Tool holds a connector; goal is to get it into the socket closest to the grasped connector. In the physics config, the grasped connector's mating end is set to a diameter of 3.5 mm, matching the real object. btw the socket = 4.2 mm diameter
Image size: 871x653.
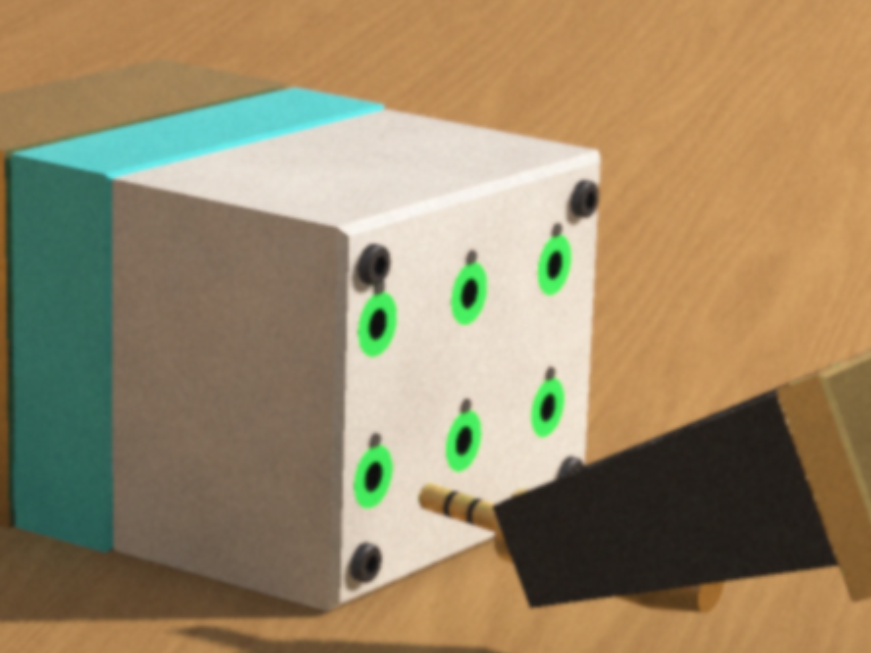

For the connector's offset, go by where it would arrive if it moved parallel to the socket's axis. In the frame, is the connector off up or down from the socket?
down
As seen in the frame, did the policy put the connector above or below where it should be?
Below
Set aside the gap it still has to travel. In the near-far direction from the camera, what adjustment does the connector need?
Move it farther from the camera.
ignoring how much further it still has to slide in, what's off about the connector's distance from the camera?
it's too close
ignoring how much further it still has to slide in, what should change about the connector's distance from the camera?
make it farther
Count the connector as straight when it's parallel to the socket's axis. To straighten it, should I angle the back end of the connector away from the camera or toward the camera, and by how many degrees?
Toward the camera, 2 degrees
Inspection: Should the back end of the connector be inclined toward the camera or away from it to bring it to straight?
The back end should be inclined 2° toward the camera.
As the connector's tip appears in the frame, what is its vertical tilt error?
Tip tilted up
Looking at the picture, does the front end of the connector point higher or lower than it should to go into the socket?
higher
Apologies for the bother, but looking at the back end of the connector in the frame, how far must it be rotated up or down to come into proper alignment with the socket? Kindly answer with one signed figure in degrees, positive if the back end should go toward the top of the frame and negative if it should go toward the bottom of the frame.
+3°
